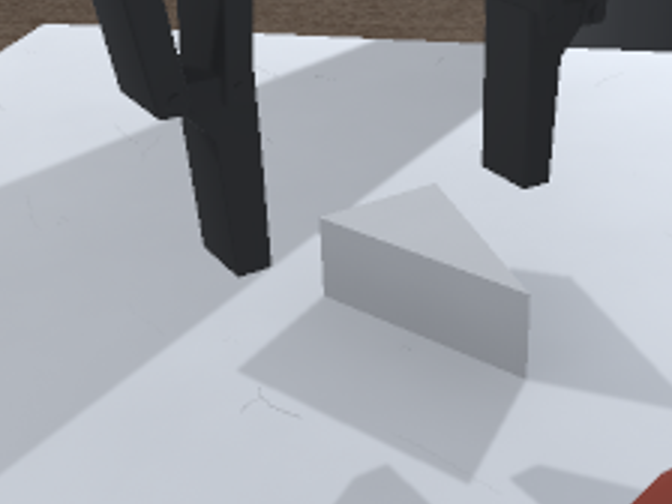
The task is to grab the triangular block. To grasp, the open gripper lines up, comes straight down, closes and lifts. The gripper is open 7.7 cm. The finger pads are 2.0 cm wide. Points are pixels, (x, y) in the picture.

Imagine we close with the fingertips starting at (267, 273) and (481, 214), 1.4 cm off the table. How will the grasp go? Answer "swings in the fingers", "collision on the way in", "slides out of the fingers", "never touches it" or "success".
success
